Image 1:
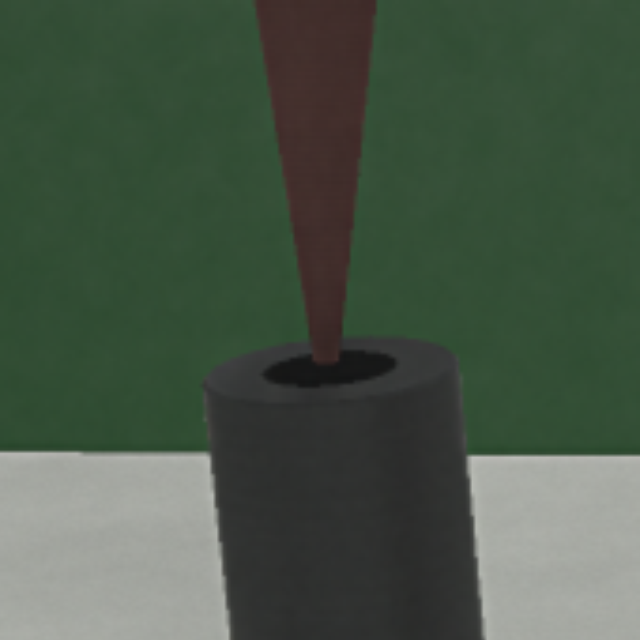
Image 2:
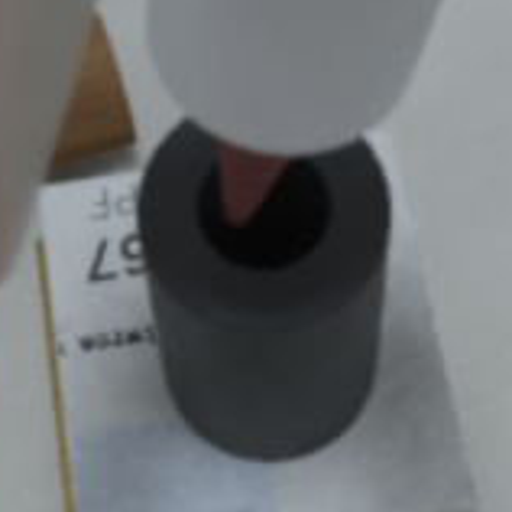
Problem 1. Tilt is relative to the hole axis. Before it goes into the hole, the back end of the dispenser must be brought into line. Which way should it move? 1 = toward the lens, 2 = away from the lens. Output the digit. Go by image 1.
1

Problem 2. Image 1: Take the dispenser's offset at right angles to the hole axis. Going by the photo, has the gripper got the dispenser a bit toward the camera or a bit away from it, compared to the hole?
A bit toward the camera, 2.6 mm.

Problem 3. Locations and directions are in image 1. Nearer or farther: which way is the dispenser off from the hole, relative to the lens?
Nearer

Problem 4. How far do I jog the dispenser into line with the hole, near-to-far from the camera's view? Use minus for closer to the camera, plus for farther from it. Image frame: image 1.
+2.6 mm

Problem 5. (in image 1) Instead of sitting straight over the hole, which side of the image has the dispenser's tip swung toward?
Left
